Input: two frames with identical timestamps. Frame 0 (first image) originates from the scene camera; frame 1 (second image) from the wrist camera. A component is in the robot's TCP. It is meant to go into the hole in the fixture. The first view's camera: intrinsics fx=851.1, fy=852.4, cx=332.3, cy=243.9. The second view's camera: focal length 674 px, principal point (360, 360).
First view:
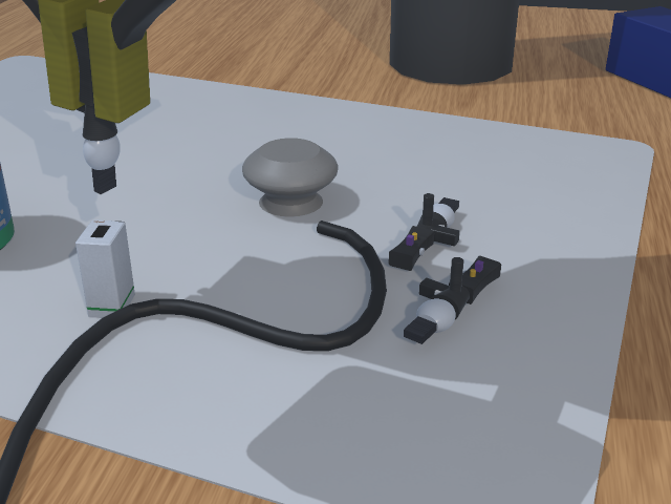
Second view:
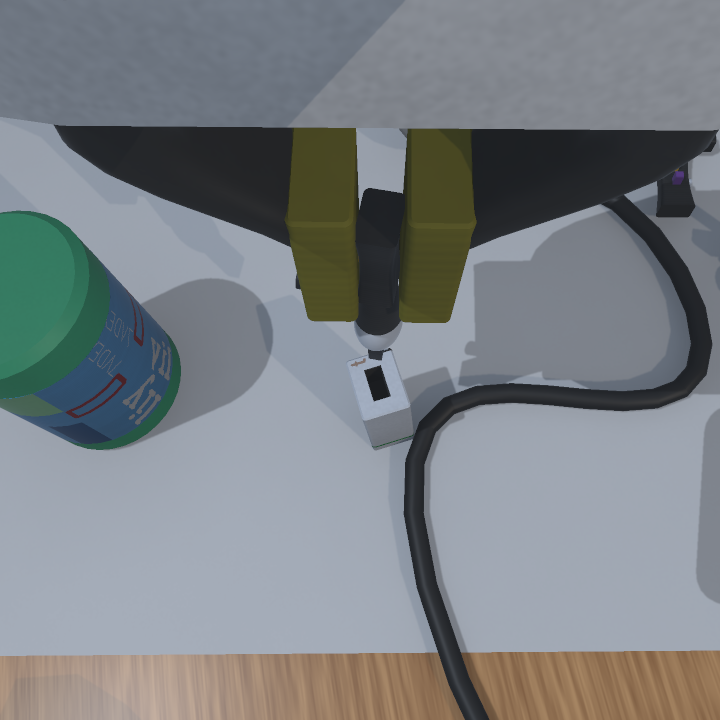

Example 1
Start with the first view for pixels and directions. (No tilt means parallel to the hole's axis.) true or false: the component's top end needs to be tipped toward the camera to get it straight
false

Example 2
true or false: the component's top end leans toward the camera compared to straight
true

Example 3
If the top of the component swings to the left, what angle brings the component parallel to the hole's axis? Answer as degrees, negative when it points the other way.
3

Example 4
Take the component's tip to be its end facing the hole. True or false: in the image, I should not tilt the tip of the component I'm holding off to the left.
True

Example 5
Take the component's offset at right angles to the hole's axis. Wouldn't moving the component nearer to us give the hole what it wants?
Yes

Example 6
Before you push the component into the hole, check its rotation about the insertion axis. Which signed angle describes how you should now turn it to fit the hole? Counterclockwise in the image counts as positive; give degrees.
+28°

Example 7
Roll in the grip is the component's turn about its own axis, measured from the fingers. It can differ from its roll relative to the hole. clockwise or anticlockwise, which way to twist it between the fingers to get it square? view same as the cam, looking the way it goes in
anticlockwise

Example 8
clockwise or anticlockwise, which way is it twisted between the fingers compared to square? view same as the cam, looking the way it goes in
clockwise

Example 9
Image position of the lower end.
(105, 189)

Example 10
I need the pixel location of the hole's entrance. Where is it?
(100, 231)

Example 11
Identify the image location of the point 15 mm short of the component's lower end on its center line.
(101, 145)

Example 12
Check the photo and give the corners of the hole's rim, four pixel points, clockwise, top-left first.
(99, 225), (110, 225), (102, 237), (90, 237)

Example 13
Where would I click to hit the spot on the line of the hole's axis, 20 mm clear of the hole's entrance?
(91, 173)

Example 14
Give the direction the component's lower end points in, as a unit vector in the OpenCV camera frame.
[-0.07, 0.83, 0.55]

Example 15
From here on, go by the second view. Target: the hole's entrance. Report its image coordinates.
(377, 383)

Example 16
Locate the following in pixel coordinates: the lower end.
(378, 345)

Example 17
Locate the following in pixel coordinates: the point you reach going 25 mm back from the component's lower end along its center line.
(378, 294)

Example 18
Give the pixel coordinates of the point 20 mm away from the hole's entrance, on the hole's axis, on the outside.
(368, 349)

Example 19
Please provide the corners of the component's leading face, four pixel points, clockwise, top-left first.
(374, 329), (387, 332), (381, 361), (368, 358)

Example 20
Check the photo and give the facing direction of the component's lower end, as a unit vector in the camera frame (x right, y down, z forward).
[0.02, 0.33, 0.94]

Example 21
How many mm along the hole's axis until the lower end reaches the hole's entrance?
13.2 mm

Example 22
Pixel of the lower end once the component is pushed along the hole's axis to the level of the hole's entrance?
(382, 367)

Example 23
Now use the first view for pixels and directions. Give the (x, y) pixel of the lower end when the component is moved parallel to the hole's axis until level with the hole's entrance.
(111, 226)
